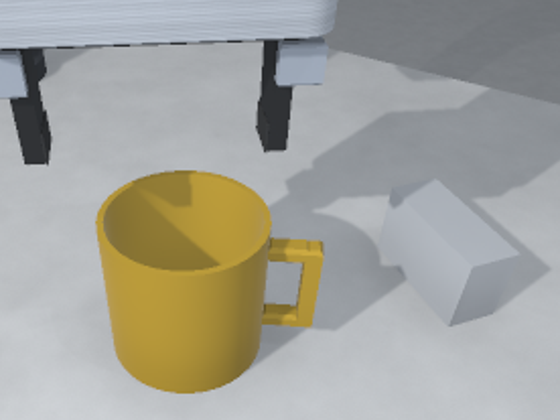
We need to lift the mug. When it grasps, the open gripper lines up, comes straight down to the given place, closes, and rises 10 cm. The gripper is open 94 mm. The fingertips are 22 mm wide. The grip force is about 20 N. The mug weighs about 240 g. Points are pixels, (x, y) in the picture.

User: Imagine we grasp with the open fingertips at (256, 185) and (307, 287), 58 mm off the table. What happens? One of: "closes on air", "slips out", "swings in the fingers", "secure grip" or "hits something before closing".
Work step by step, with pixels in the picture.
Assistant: Way in: clear.
The fingers overlap it by 16 mm from their tips.
Width at the pads: 12 mm
Once gripped, the pads press on it head-on.
Weight: about 240 g
Center of mass: (196, 292), 56 mm horizontally from the middle of where it's gripped
The pads can hold that.
Answer: secure grip
